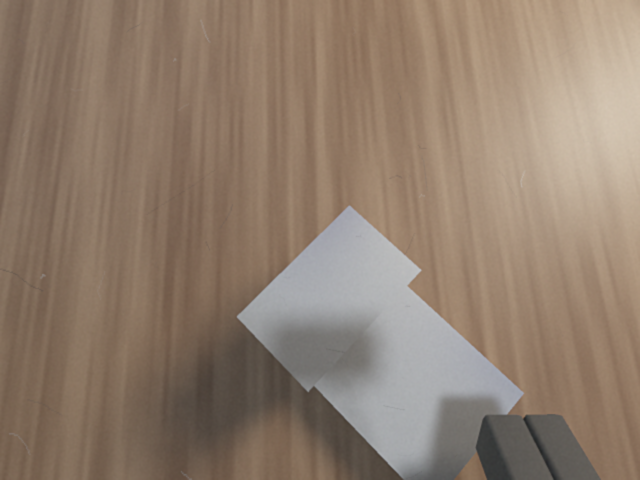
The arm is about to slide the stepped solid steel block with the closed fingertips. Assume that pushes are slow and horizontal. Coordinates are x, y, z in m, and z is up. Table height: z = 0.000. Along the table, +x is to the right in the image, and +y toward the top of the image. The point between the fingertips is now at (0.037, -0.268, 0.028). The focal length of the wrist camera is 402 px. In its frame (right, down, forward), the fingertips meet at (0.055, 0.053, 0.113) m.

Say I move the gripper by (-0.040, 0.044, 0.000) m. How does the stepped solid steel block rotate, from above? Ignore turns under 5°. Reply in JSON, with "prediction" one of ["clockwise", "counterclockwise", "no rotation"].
{"prediction": "counterclockwise"}
